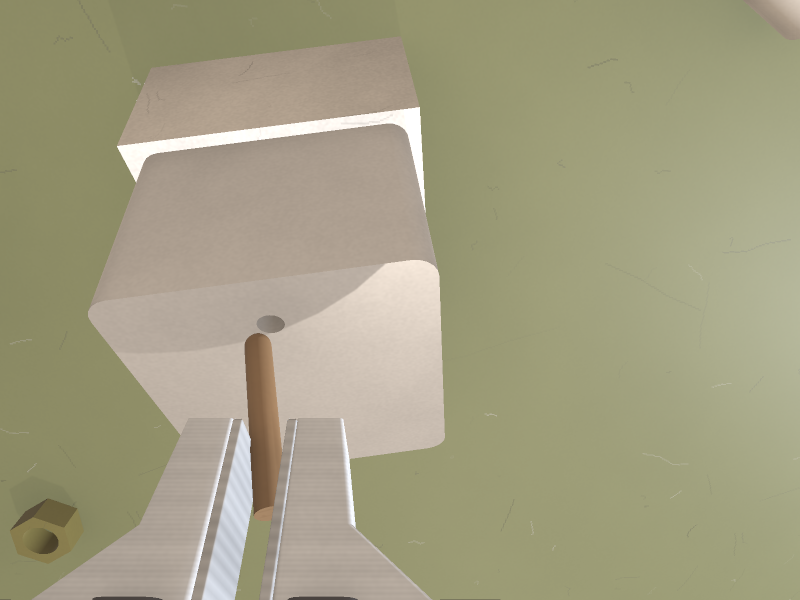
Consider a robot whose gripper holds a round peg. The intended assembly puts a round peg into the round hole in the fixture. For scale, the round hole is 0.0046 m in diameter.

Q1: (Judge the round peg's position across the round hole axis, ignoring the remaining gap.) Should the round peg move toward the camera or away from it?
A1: away
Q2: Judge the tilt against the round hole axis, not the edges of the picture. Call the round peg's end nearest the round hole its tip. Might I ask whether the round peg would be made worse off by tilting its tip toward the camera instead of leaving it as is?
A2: No
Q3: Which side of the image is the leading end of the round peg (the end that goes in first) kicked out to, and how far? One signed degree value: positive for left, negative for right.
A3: 7°
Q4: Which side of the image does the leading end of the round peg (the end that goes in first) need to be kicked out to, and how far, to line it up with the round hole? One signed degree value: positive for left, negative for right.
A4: -7°
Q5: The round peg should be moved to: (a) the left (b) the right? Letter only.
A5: b
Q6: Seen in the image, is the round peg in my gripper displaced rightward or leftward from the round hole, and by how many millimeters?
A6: Leftward, 2.0 mm
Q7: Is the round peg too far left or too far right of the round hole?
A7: left
